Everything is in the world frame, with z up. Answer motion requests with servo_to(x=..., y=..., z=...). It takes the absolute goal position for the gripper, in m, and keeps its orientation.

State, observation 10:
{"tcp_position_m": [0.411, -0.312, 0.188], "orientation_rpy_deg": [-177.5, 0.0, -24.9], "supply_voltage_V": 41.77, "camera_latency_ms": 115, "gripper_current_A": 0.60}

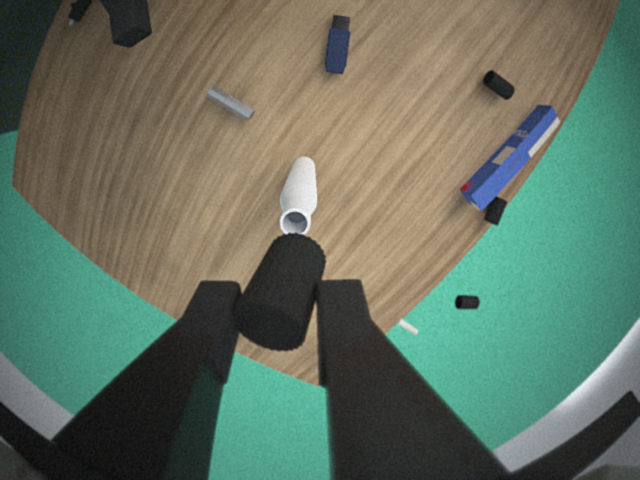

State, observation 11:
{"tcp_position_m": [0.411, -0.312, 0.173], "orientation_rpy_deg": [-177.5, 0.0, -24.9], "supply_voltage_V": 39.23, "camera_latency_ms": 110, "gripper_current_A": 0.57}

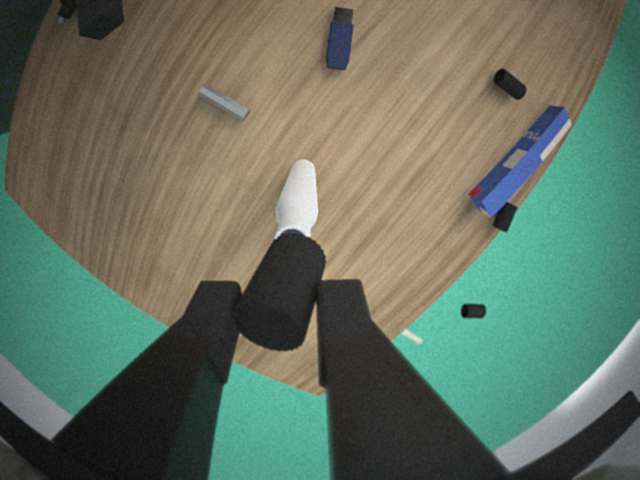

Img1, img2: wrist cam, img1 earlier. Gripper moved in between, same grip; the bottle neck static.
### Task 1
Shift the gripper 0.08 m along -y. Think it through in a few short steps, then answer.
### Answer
Now at [0.411, -0.312, 0.173]
Move by [0.000, -0.080, 0.000]
x: 0.411 + 0.000 = 0.411
y: -0.312 - 0.080 = -0.392
z: 0.173 + 0.000 = 0.173
So: servo_to(x=0.411, y=-0.392, z=0.173)
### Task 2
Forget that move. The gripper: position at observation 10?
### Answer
[0.411, -0.312, 0.188]
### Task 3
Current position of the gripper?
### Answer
[0.411, -0.312, 0.173]
